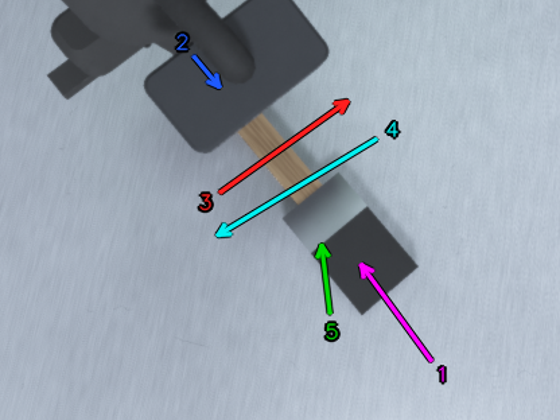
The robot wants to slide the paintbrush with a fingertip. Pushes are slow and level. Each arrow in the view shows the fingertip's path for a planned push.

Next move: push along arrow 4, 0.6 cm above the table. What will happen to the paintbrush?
It slides, and turns counterclockwise by about 45° (seen from above).
